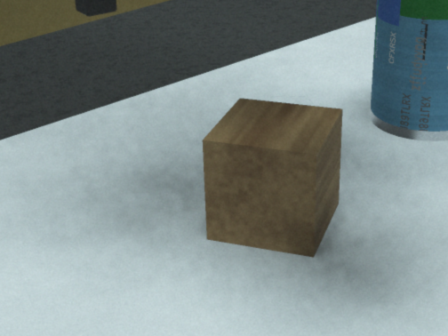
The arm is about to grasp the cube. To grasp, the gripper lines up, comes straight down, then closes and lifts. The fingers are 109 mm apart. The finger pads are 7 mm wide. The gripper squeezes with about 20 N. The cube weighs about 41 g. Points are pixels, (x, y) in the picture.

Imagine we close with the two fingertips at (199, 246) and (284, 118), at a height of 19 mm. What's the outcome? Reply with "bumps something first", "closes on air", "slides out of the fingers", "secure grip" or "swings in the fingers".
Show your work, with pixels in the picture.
Way in: clear.
The fingers overlap it by 22 mm from their tips.
Width at the pads: 40 mm
Once gripped, the pads press on it head-on.
Weight: about 41 g
Center of mass: (275, 173), 11 mm horizontally from the middle of where it's gripped
The pads can hold that.
Answer: secure grip
